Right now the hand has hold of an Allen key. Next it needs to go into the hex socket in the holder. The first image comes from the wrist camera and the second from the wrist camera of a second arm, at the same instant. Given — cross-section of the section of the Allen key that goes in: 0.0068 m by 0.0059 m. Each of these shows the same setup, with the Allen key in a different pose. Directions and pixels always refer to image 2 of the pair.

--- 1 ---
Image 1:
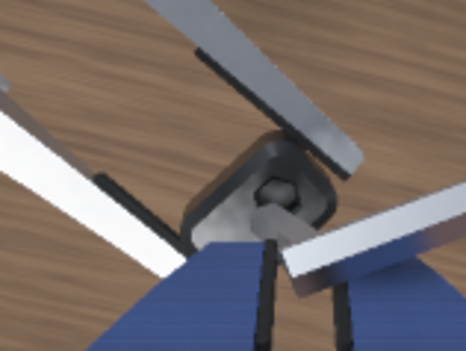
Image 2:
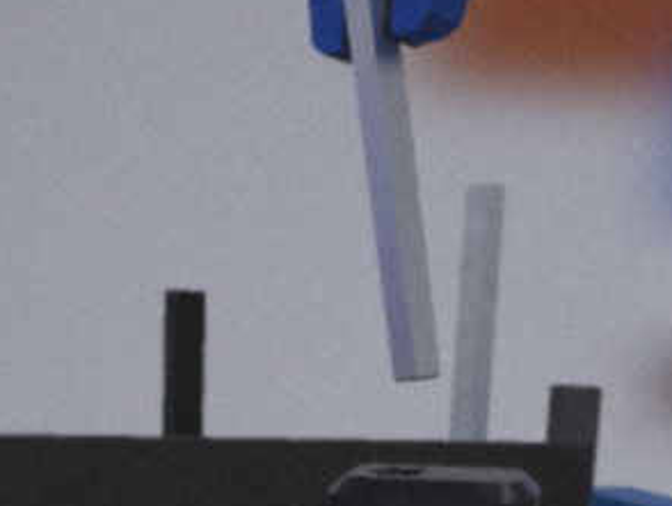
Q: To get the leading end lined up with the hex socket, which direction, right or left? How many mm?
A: Left, 2 mm
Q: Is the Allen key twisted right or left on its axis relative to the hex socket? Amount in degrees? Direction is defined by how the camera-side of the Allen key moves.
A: Left, 22.9°
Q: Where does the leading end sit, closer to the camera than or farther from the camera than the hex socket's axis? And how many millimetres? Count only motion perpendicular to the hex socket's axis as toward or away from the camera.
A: 0 mm
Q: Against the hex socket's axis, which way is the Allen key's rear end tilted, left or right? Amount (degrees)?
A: Left, 8.2°
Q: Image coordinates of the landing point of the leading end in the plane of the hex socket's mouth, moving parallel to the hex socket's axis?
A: x=416, y=472
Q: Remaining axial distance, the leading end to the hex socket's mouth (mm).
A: 12 mm

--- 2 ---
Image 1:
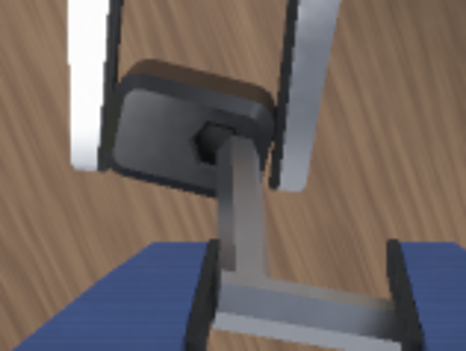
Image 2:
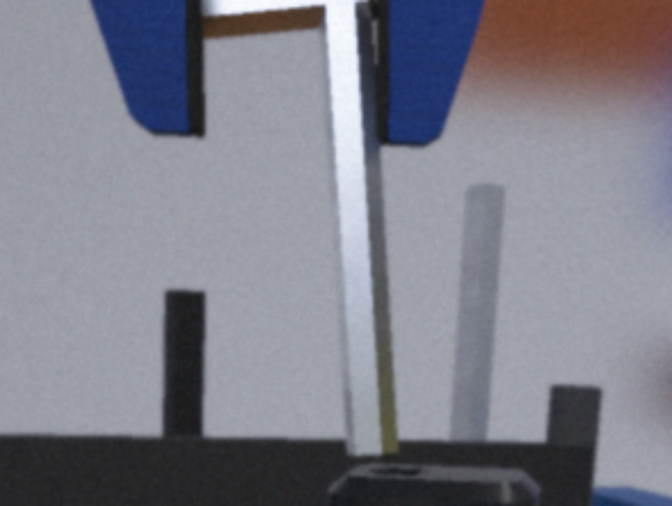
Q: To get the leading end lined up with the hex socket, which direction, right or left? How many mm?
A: Right, 4 mm
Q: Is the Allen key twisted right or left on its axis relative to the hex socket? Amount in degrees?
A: Right, 2.0°
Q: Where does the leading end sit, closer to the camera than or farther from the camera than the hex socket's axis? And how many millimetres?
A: 0 mm
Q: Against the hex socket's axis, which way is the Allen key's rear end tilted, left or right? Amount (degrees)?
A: Left, 4.1°
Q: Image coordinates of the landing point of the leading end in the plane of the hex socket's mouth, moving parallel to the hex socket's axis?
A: x=372, y=470
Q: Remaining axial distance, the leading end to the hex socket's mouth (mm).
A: 2 mm
